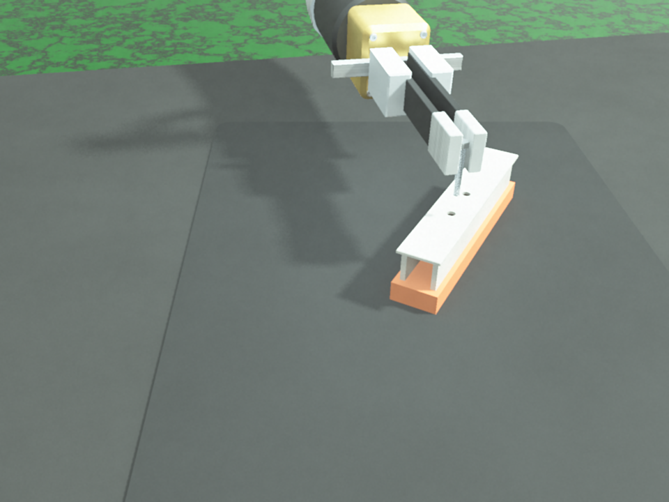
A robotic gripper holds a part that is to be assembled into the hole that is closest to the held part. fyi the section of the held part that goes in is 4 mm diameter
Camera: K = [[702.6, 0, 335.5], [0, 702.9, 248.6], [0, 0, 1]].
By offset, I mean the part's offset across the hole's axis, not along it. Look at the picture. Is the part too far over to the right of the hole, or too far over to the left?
right
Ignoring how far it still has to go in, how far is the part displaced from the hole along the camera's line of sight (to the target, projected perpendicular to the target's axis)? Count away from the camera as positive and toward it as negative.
-3 mm
